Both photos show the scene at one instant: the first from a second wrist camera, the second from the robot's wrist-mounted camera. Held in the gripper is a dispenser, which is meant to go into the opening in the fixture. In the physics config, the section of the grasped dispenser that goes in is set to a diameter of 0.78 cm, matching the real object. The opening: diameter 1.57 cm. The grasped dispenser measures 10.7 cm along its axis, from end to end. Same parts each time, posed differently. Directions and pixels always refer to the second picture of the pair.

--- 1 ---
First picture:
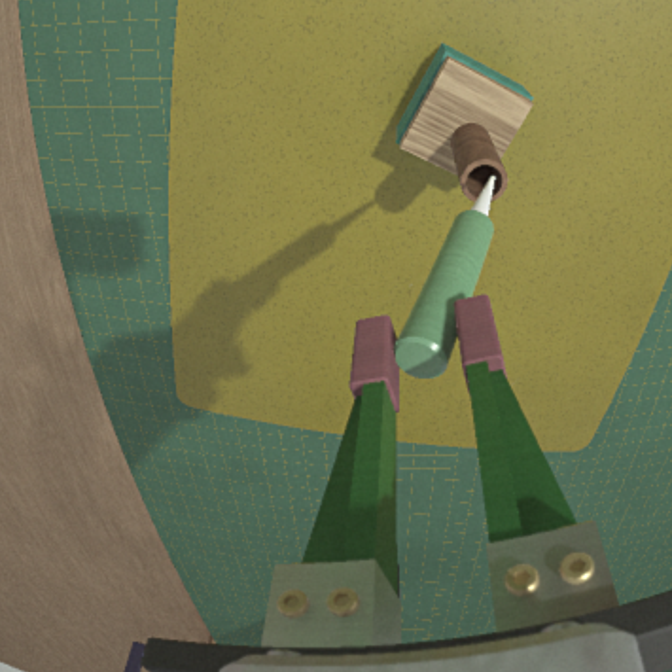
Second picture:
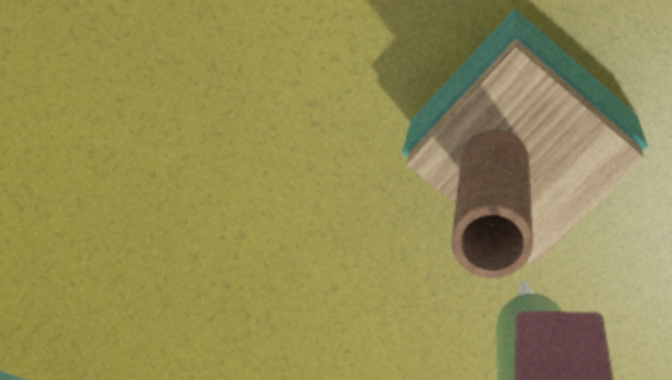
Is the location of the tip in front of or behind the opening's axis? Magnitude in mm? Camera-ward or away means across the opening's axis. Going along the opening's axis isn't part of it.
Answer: Behind, 3.0 mm
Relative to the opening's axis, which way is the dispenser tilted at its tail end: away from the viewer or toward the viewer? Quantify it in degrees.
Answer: Toward, 18 degrees
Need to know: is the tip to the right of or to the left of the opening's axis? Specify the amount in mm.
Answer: Right, 7.7 mm
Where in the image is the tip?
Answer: (524, 283)
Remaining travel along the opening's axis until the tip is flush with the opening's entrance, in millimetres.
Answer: 14.8 mm

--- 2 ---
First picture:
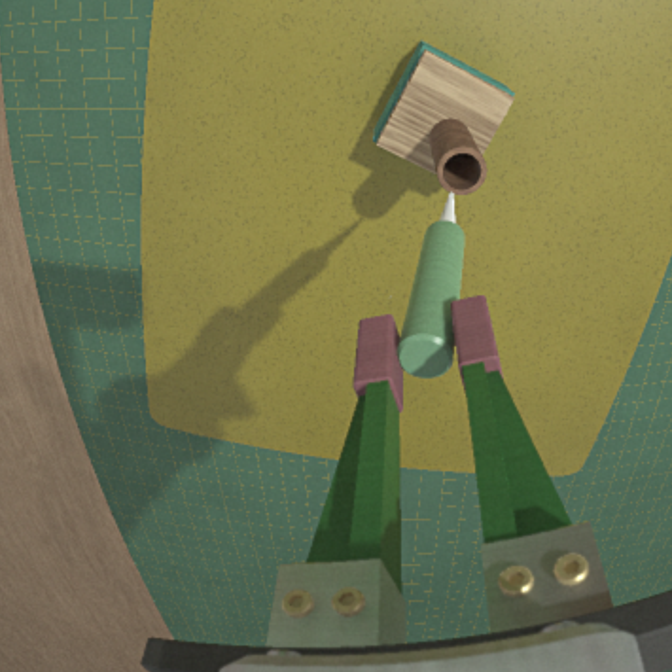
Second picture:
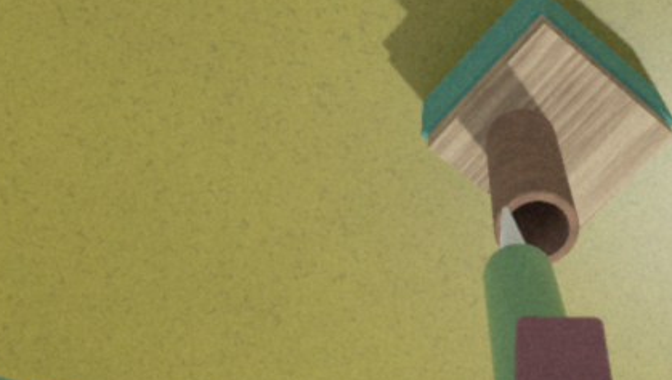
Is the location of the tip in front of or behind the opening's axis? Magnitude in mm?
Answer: In front, 7.3 mm
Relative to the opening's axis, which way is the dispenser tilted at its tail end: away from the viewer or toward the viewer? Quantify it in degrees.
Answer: Toward, 9 degrees
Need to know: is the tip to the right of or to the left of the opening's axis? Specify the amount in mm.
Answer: Left, 6.7 mm
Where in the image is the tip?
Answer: (505, 210)
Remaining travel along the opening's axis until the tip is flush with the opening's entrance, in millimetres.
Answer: 1.6 mm

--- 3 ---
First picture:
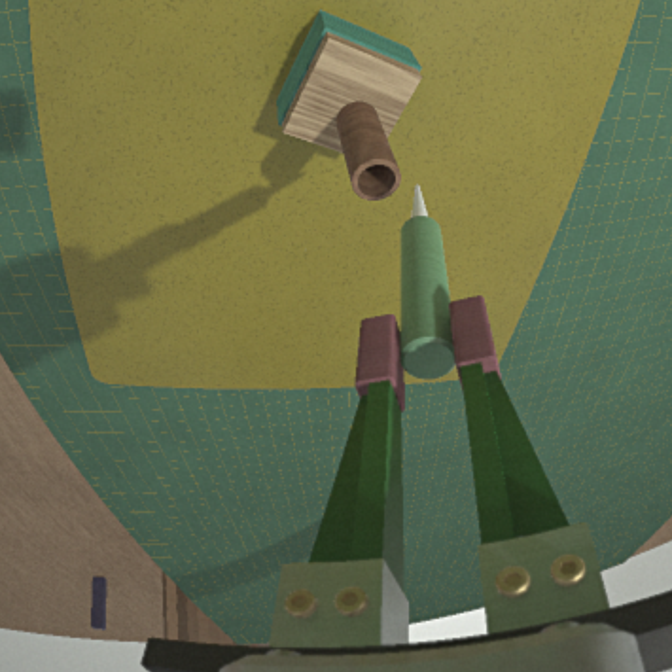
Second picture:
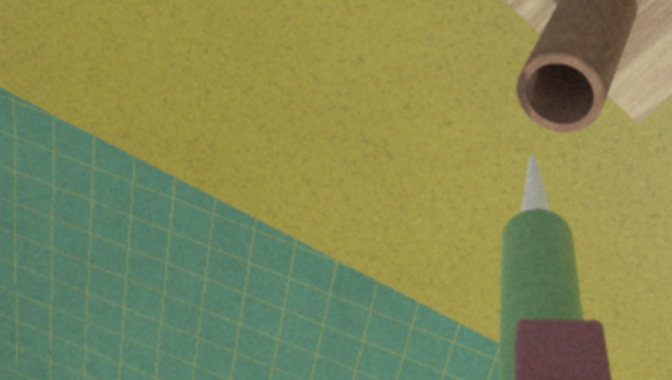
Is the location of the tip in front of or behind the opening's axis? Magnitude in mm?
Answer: Behind, 15.8 mm
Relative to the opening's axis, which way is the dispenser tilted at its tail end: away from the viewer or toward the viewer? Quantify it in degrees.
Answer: Toward, 14 degrees
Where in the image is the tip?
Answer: (532, 158)
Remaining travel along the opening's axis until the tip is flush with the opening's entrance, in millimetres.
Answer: 5.0 mm

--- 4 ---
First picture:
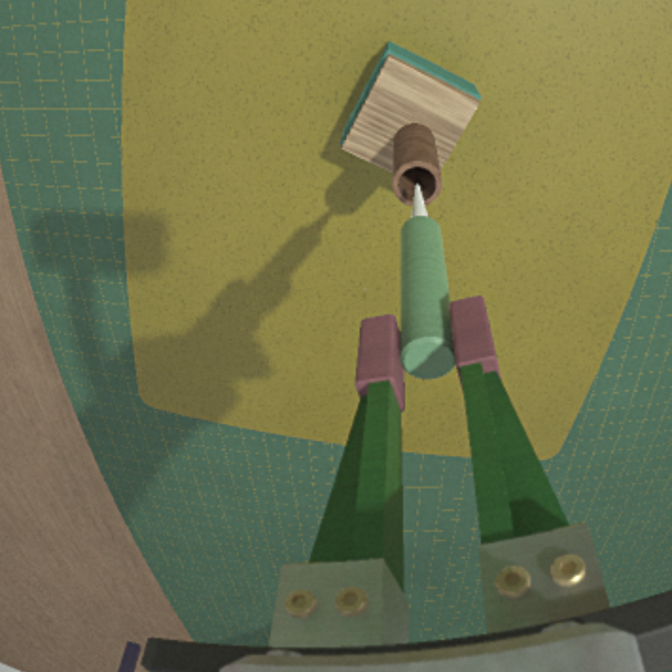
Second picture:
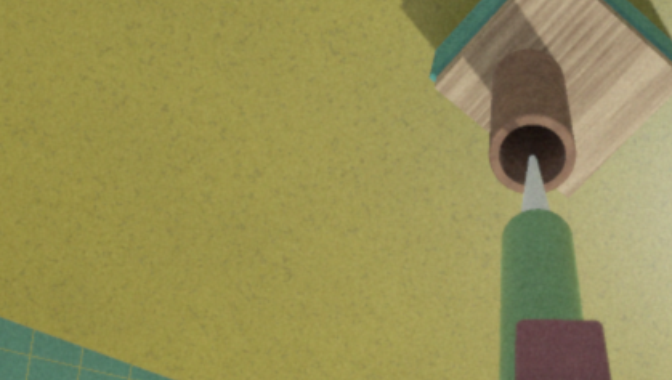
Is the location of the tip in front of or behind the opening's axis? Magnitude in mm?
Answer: 0.0 mm
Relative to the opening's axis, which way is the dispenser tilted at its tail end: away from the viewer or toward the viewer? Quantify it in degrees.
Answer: 0 degrees
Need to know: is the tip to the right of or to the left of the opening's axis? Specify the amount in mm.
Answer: 0.0 mm
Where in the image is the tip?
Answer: (532, 158)
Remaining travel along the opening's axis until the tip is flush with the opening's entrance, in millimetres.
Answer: 1.9 mm
